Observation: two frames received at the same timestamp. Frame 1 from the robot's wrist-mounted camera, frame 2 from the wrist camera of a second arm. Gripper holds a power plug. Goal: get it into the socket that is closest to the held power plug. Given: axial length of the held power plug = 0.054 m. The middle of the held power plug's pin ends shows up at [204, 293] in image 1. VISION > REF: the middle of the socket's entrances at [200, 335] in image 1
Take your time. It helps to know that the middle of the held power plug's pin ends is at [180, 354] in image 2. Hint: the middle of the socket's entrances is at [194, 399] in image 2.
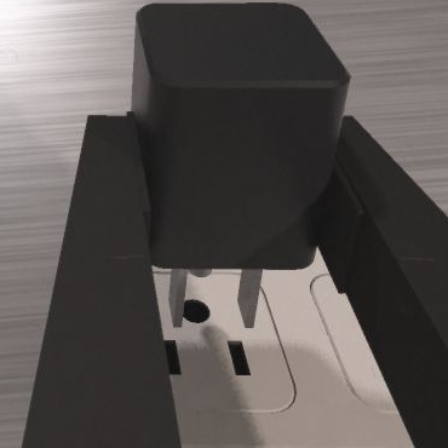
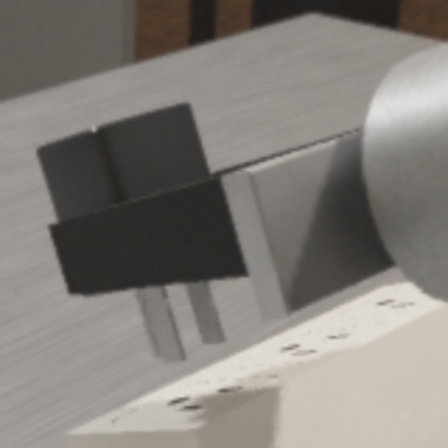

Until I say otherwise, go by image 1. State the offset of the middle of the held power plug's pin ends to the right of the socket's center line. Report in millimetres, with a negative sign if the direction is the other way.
0.0
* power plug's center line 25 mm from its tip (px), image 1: [217, 187]
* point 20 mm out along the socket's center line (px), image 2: [169, 317]
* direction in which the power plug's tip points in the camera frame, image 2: [0.29, 0.95, 0.13]
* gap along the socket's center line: 11.0 mm
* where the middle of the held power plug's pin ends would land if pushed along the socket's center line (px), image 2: [194, 399]
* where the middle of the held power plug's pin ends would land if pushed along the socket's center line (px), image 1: [199, 335]
